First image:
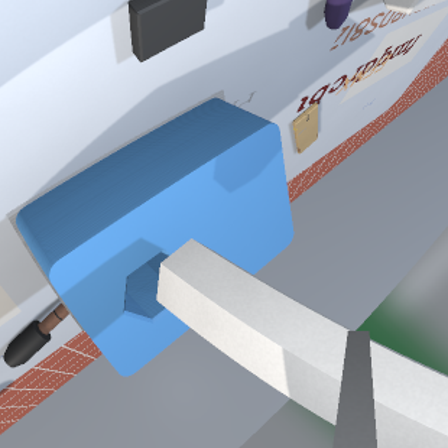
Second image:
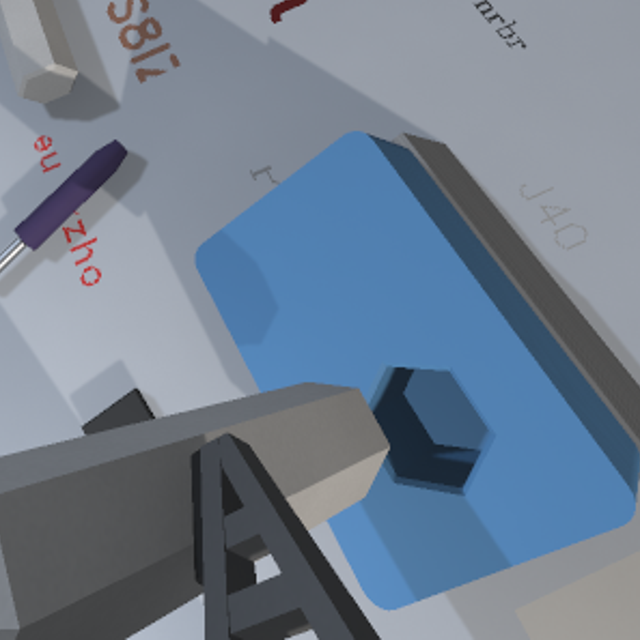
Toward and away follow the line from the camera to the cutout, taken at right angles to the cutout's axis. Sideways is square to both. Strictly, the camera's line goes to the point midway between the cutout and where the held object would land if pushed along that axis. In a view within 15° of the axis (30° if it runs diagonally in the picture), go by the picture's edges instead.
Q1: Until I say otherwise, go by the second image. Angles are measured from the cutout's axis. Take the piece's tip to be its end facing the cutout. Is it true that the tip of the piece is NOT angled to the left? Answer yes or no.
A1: yes

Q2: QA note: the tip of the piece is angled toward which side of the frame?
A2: Right

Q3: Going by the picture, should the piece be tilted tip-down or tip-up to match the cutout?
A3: tip-up

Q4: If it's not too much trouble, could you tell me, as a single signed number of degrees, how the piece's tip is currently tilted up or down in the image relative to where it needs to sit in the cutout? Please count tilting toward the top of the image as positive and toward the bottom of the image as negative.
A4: -2°

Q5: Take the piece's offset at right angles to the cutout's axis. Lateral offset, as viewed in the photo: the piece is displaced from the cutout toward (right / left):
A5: Left

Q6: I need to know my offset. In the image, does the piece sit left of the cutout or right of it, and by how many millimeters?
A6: Left of it, 12.6 mm
